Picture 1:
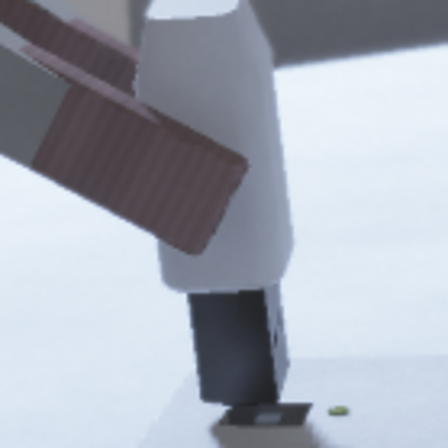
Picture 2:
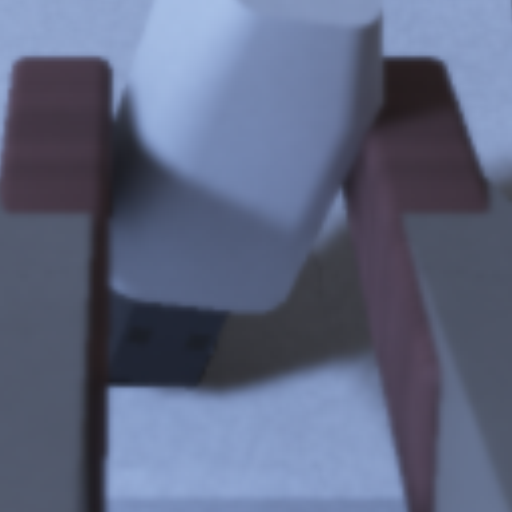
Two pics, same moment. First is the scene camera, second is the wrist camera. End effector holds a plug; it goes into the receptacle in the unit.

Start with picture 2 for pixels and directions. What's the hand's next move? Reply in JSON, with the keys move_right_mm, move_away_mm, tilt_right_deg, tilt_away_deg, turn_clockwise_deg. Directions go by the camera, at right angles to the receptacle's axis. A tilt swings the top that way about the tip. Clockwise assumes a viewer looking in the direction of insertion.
{"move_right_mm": 0.0, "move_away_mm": 1.7, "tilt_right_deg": -12, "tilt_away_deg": 2, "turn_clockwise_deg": 0}
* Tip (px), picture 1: (245, 387)
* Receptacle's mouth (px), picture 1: (265, 414)
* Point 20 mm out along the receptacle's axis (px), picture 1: (253, 199)
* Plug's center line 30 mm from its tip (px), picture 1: (205, 78)
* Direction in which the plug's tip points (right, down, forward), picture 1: [0.09, 0.93, 0.37]
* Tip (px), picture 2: (148, 334)
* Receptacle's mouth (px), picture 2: (148, 333)
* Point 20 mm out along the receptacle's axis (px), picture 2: (151, 141)
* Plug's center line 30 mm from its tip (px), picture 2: (269, 43)
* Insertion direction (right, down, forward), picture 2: [0.00, 0.64, 0.77]
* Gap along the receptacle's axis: 0.3 cm
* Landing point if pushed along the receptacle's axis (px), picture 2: (148, 356)
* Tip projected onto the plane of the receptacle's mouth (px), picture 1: (246, 415)
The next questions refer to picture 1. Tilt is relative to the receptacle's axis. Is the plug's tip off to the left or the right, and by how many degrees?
The right, 3.8°
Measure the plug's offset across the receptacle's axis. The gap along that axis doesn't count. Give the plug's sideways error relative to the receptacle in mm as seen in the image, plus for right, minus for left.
-2 mm
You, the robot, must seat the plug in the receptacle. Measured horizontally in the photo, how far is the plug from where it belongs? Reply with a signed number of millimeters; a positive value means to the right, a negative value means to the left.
-2 mm
